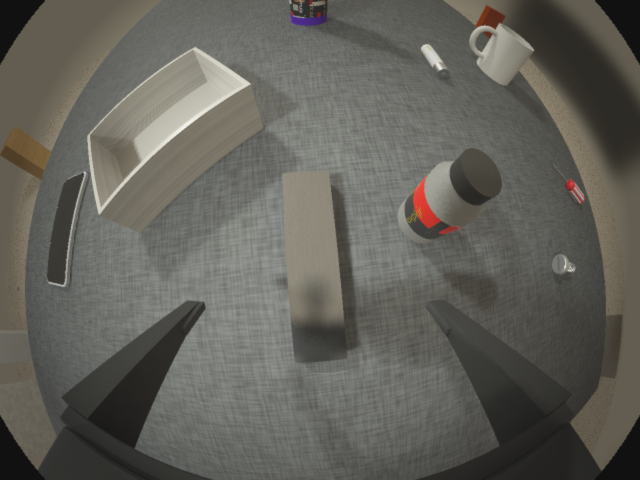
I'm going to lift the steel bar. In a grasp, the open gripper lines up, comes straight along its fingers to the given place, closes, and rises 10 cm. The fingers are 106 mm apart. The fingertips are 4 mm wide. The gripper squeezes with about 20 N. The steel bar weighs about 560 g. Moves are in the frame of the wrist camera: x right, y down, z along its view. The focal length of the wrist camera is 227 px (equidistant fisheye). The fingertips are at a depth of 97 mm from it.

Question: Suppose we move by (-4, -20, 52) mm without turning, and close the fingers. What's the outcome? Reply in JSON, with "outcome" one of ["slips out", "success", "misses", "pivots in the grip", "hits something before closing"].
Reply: {"outcome": "success"}
